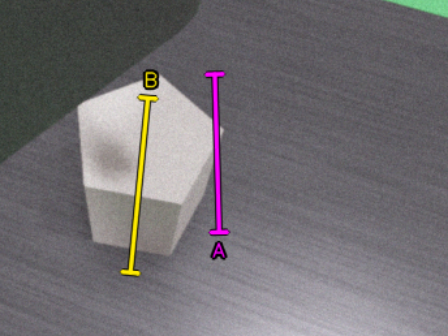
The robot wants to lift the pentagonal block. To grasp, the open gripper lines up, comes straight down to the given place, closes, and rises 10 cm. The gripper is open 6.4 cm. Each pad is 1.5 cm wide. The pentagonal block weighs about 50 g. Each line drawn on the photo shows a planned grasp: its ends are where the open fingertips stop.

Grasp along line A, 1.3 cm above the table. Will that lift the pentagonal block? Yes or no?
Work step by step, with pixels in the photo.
Open fingertips: (219, 232) and (214, 74)
Way in: clear.
The fingers overlap it by 3.2 cm from their tips.
They only catch its edge, so the first finger pushes it aside.
Answer: No
